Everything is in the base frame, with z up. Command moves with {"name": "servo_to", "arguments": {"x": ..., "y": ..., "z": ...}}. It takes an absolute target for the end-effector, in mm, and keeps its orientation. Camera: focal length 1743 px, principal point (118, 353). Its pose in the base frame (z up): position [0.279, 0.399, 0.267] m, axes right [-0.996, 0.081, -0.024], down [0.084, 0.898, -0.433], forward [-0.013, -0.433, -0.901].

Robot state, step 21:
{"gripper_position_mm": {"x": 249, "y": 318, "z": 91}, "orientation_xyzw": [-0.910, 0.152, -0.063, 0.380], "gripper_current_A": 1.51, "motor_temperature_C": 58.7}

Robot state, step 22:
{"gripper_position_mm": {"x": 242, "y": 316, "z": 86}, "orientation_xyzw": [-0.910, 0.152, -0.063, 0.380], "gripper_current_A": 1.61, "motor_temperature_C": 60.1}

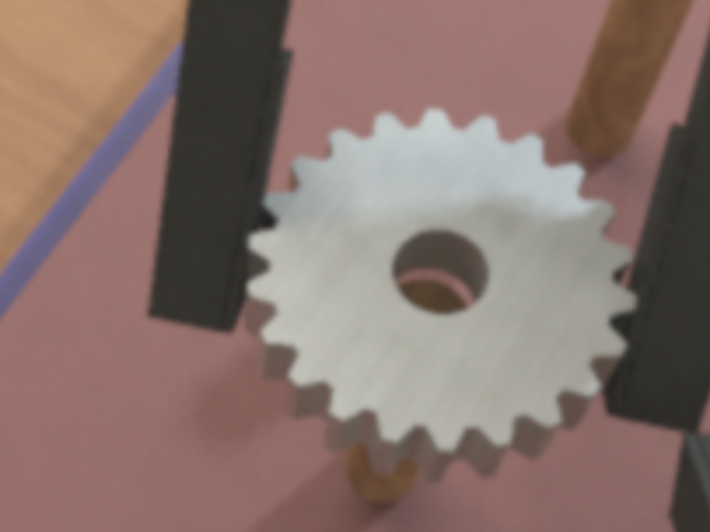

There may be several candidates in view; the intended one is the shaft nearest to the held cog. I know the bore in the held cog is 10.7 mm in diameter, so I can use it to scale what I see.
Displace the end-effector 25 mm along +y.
{"name": "servo_to", "arguments": {"x": 242, "y": 341, "z": 86}}
